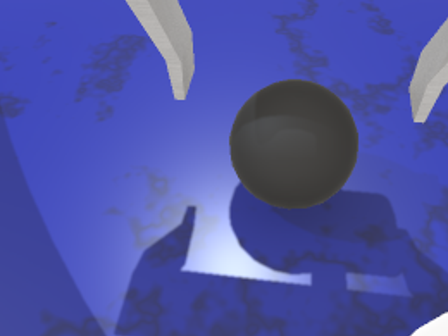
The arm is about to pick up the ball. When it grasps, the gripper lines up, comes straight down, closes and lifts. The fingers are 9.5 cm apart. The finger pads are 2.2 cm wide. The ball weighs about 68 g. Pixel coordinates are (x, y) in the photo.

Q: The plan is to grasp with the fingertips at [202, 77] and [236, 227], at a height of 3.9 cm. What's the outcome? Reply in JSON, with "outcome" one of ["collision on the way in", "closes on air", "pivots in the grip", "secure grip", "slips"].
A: {"outcome": "slips"}
